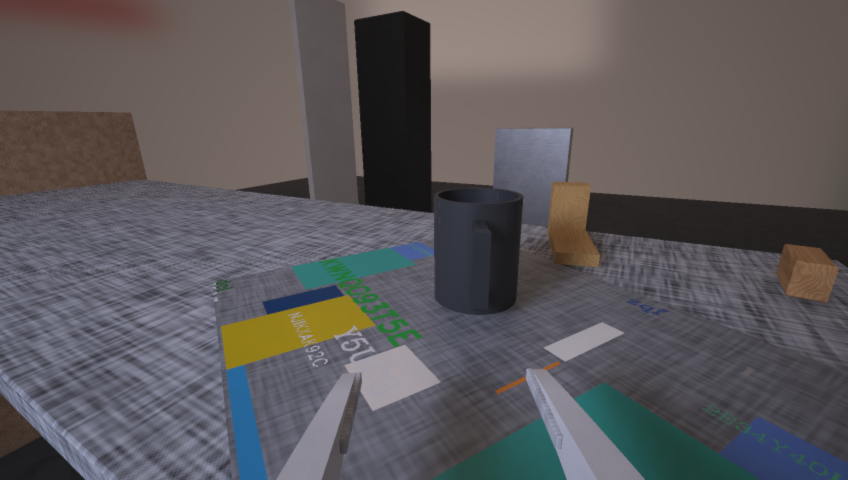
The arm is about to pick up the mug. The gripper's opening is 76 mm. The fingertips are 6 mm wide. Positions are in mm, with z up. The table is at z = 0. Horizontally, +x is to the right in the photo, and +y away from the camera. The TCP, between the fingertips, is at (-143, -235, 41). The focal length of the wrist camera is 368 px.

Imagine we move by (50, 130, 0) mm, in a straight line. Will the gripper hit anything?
No

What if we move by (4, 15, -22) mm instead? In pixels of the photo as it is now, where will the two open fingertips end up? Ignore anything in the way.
(376, 392) and (522, 389)

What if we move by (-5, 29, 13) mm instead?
(359, 320) and (503, 318)

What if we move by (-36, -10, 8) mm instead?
(272, 376) and (449, 372)

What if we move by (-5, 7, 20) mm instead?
(350, 331) and (514, 327)

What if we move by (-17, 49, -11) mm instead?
(347, 338) and (474, 335)

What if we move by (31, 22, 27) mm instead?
(426, 300) and (579, 298)

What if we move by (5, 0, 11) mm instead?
(370, 355) and (538, 352)
